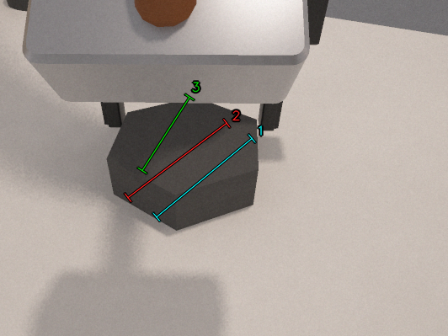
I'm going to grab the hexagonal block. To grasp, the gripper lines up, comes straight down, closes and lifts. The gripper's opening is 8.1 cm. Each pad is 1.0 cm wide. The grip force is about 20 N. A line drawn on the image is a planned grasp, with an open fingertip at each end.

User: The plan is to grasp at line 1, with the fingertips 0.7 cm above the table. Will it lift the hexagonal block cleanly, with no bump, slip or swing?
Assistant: Yes
